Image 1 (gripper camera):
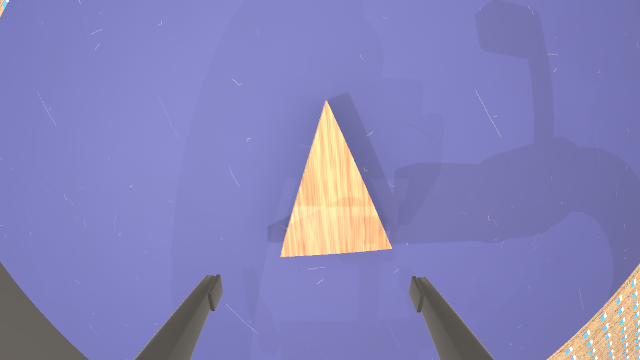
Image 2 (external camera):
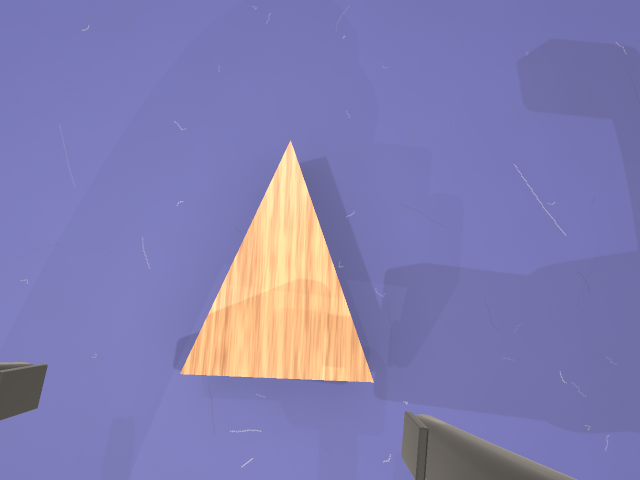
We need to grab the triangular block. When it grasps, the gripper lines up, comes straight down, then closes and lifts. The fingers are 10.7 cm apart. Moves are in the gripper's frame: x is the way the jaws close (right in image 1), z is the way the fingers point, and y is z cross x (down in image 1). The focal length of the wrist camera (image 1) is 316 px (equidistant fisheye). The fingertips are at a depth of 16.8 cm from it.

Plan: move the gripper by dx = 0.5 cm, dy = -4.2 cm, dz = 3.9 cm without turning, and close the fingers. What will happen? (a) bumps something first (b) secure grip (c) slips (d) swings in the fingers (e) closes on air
b
